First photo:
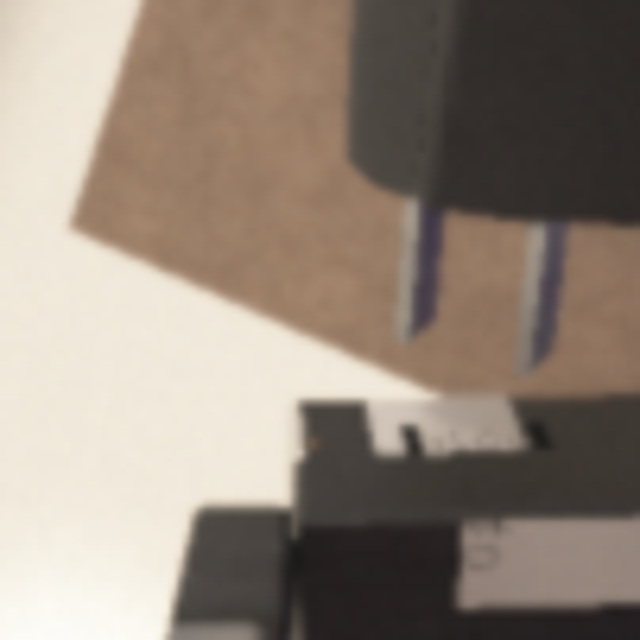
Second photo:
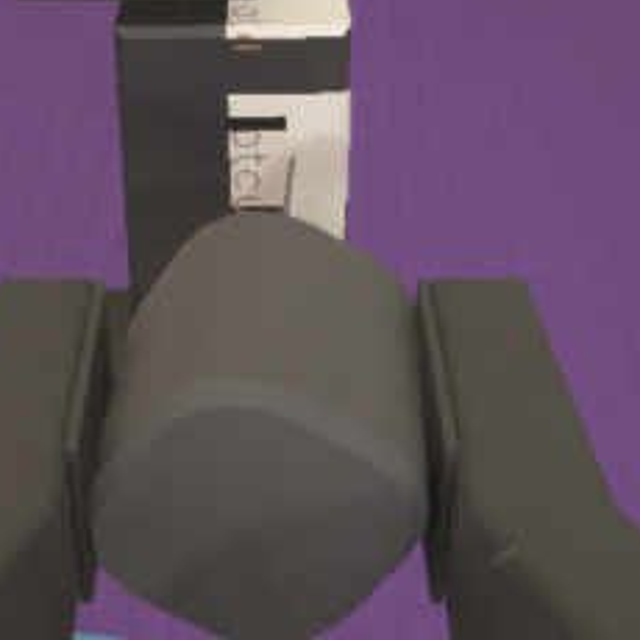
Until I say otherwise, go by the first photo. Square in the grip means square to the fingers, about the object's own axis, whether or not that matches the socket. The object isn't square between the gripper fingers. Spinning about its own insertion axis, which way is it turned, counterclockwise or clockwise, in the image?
clockwise

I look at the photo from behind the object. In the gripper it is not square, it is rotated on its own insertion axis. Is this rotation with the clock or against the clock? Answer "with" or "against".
with

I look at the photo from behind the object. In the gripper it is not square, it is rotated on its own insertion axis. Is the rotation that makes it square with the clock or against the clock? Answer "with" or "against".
against

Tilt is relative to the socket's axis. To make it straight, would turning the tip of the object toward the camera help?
Yes

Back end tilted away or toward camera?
toward

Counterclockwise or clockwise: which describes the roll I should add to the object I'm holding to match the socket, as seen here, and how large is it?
Counterclockwise, 32°.

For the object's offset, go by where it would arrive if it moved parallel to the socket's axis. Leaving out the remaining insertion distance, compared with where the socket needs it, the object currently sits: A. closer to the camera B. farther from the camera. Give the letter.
B

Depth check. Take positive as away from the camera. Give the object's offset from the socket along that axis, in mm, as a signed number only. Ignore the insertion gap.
+3.0
